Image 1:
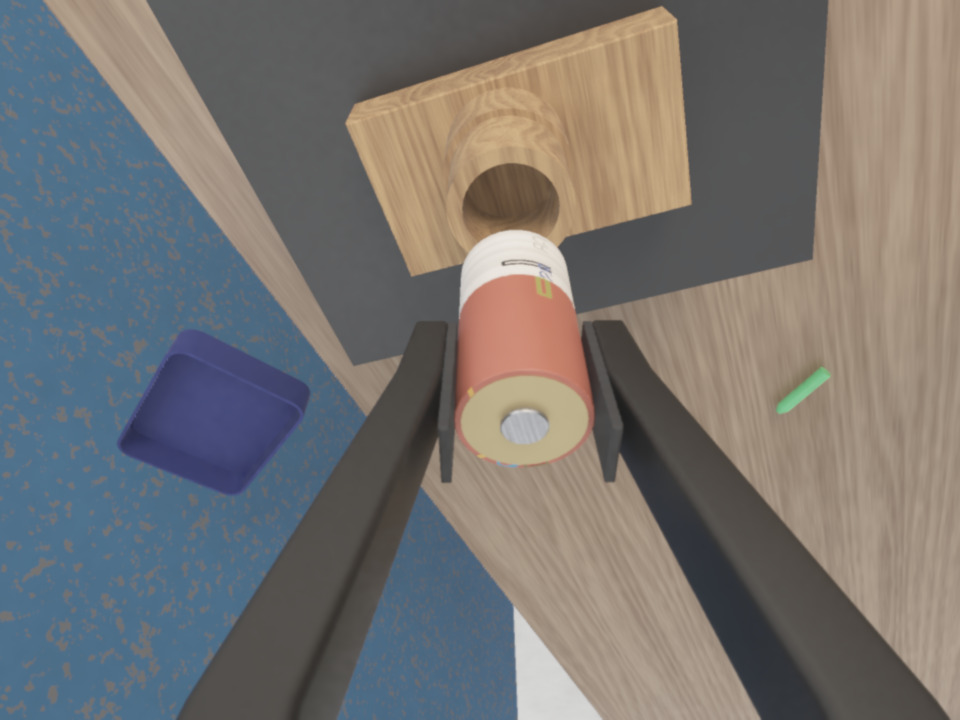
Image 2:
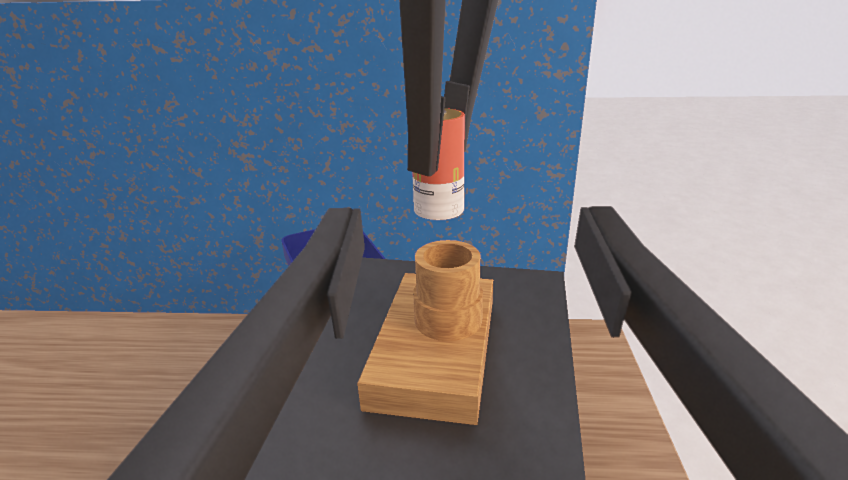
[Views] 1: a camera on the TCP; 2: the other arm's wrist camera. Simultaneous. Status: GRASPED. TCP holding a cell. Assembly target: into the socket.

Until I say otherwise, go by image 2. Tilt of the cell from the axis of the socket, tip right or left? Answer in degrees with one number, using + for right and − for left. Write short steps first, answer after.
Tip at (438, 209)
20 mm back along its center line: (438, 173)
If it were straight, that would be at (438, 173)
The difference has a component of 0.0 px left
At about 1.98 px/mm, that's 0.0 / 1.98 = 0.0 mm
Its back end leans asin(0.0 / 20) = 0° that way
Final answer: 0
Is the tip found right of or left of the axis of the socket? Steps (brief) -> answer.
Tip at (438, 209), socket at (447, 255)
Gap along the axis ≈ 26.4 mm
Pushed straight in, it lands at (439, 253)
Its miss has a component of 7.8 px left
Scale that way ≈ 1.83 px/mm
Offset = 7.8 / 1.83 = 4.3 mm
Final answer: Left
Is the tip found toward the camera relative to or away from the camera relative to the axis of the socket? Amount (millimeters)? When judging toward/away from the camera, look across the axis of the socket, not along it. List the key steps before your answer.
Image 2: tip at (438, 209), socket at (447, 255)
Image 1: tip at (514, 276), socket at (510, 210)
Let g be the gap along the axis, d the offset away from image 2's camera, and s the offset to the right in image 2
s ≈ -4.3 mm
In image 2 it looks 23.9 mm out along the axis: 0.87 g + 0.5 d = 23.9
In image 1 it looks -0.5 mm across the axis (right is positive): -0.94 d - 0.34 s = -0.5
Solving: g = 26.3 mm, d = 2.1 mm
Final answer: 2.1 mm away
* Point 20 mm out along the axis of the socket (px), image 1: (513, 246)
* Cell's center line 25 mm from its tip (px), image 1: (518, 339)
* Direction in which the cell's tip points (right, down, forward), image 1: [0.00, -0.64, 0.77]
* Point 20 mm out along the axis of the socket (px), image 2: (447, 222)
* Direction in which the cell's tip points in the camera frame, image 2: [0.02, 0.88, 0.47]
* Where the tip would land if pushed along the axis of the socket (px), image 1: (510, 225)
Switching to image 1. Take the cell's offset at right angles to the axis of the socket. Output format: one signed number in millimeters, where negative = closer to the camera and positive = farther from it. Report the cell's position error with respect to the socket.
4.7
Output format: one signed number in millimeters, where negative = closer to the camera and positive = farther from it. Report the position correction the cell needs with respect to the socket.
-4.7
